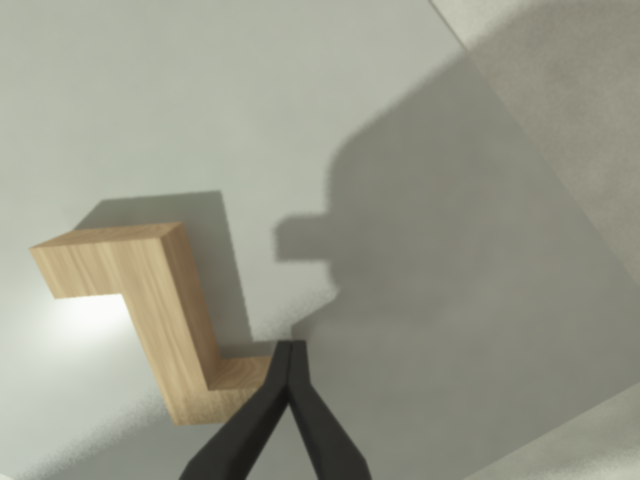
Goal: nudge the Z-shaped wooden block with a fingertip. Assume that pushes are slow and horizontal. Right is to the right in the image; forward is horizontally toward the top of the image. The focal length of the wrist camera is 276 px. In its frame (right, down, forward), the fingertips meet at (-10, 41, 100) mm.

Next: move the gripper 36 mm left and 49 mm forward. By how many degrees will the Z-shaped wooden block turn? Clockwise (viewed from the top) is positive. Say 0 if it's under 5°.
-12

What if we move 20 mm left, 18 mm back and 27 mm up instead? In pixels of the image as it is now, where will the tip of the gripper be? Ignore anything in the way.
(219, 469)
